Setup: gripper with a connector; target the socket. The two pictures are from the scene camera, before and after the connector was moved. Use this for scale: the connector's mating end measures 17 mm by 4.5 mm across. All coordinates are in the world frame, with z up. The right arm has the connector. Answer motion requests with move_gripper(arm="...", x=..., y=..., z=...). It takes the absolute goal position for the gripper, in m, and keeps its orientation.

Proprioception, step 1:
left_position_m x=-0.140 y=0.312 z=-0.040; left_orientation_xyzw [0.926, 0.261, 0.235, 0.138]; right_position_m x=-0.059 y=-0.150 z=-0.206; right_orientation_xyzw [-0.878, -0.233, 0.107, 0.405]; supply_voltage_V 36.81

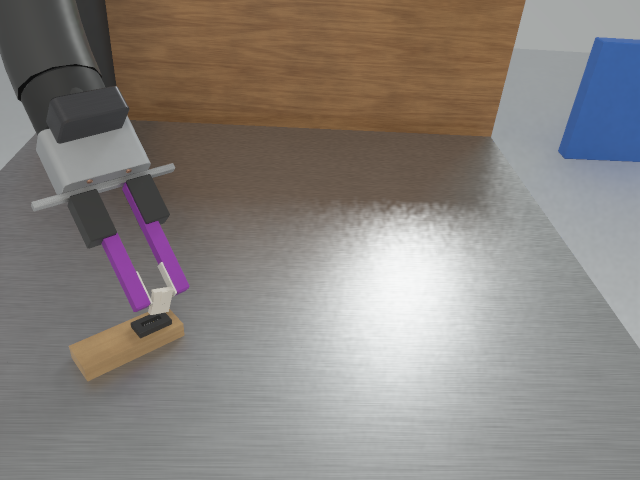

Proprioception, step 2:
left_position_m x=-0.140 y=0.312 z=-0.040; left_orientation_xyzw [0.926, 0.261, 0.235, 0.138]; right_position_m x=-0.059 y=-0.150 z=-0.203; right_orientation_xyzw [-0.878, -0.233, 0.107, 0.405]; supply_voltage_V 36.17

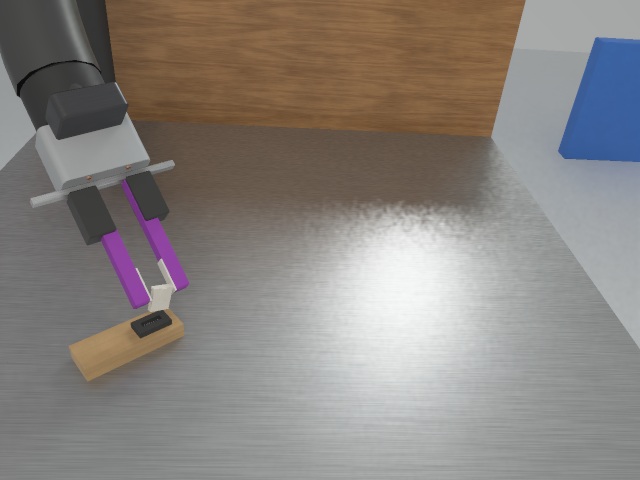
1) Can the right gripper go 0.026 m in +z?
move_gripper(arm="right", x=-0.059, y=-0.150, z=-0.177)
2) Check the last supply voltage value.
36.17 V
